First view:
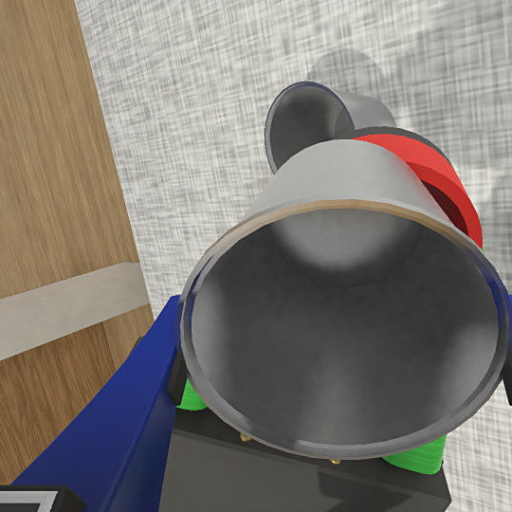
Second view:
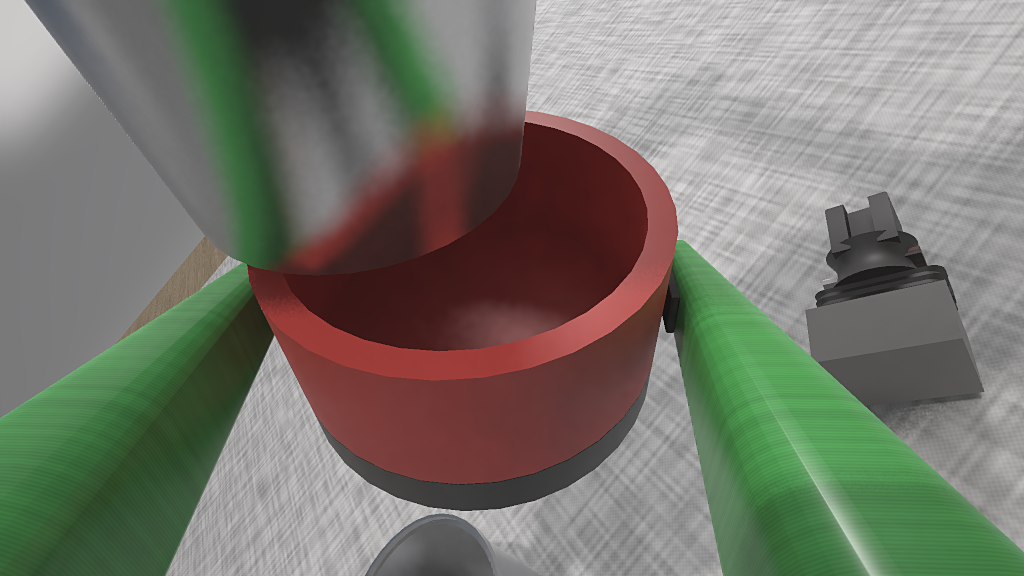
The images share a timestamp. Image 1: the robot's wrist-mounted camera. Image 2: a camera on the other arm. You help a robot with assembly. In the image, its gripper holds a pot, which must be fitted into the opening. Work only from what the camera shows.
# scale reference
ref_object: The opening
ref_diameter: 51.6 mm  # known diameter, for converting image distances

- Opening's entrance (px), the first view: x=384, y=253
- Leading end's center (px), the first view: x=345, y=220
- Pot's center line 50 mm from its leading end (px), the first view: x=344, y=333
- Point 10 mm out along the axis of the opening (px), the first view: x=386, y=271
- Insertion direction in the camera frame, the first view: [0.00, -0.53, 0.85]
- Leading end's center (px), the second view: x=362, y=165
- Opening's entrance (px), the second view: x=464, y=209
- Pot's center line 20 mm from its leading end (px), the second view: x=325, y=29
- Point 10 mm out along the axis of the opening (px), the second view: x=456, y=147
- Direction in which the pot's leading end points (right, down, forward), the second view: [0.04, 0.71, 0.70]
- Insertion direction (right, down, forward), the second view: [0.04, 0.71, 0.70]
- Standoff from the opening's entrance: 2.7 mm
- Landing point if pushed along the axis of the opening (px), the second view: x=366, y=180
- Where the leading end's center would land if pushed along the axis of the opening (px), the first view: x=345, y=216
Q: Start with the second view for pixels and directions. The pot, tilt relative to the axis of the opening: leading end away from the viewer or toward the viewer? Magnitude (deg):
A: 0 deg
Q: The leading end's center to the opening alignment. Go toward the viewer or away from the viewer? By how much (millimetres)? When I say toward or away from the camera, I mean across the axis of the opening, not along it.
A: Toward, 11.3 mm
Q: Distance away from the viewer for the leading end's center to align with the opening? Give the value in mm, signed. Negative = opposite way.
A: -11.3
